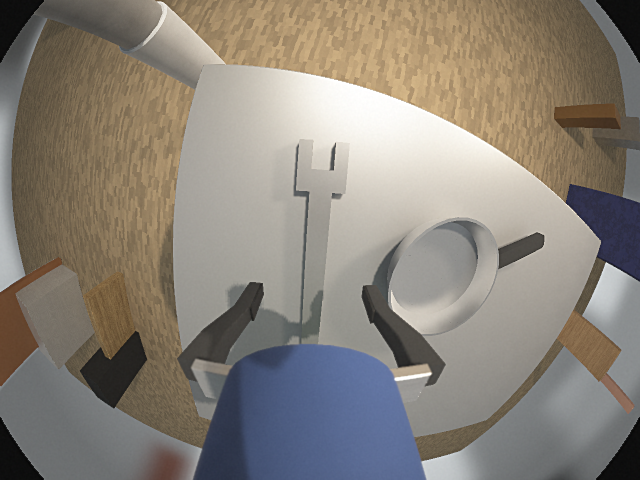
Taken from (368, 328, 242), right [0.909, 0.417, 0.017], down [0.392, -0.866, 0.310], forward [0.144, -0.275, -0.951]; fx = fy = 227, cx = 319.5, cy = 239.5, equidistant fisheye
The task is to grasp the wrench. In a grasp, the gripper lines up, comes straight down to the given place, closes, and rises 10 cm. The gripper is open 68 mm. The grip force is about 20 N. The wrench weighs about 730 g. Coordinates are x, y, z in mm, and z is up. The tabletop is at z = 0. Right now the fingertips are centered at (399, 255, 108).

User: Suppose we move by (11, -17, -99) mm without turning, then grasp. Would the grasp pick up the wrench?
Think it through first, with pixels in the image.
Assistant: Open fingertips: (286, 259) and (346, 260)
Their height above the table: 9 mm
Way in: clear.
The fingers overlap it by 5 mm from their tips.
Width at the pads: 22 mm
Once gripped, the pads press on it head-on.
Weight: about 730 g
Center of mass: (315, 255), 5 mm horizontally from the middle of where it's gripped
The pads can hold that.
Answer: Yes
